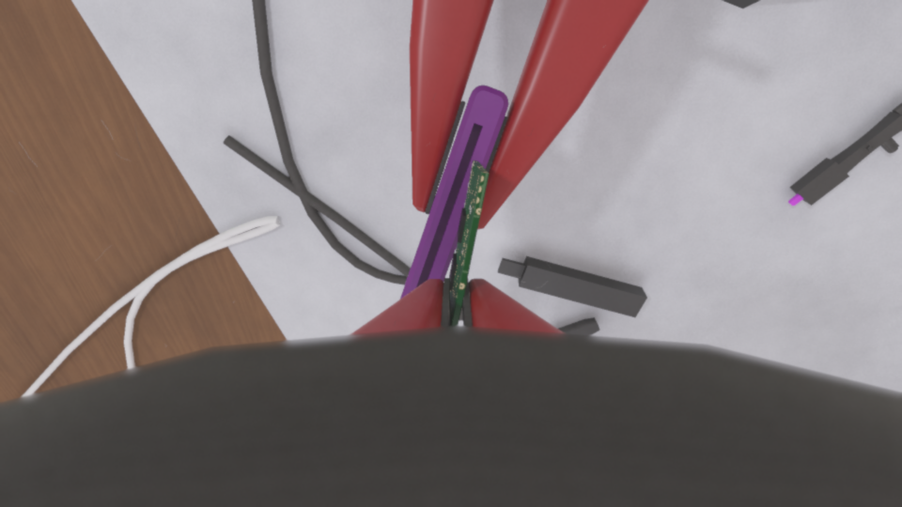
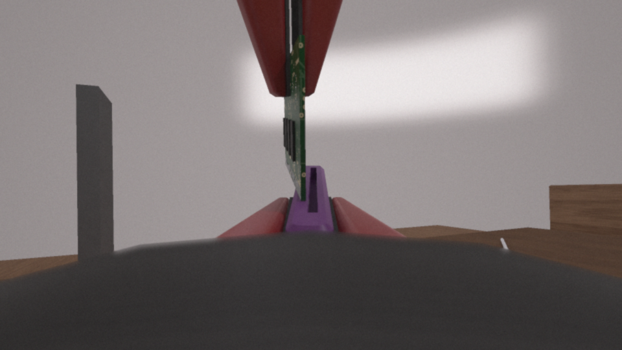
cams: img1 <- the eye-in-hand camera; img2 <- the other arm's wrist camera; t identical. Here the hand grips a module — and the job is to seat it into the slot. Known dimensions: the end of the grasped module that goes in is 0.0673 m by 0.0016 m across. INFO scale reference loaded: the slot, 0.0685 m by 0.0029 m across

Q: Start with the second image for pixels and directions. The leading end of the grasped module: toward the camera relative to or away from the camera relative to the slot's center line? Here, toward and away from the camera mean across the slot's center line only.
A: away
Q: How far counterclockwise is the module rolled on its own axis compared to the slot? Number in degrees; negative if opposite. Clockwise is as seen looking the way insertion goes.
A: 9.2
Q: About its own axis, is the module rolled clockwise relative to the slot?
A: no
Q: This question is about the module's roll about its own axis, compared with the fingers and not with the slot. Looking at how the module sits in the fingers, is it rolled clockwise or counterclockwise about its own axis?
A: clockwise
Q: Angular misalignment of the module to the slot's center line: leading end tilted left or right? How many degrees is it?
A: 0.0°
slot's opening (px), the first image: (441,229)
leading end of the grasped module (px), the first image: (455,263)
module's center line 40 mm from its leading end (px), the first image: (455,308)
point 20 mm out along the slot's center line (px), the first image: (439,244)
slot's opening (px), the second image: (313,183)
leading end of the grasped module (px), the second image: (293,178)
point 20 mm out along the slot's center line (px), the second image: (313,130)
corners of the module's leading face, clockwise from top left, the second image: (285,164), (288,164), (305,200), (300,200)
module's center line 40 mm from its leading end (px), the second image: (291,74)
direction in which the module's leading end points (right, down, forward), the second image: [0.01, 0.97, 0.24]
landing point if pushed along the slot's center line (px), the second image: (293,178)
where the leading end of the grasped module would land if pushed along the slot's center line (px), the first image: (455,263)
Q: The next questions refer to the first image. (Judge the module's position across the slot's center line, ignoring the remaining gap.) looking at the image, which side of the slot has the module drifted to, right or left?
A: right
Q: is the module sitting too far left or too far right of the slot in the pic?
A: too far right
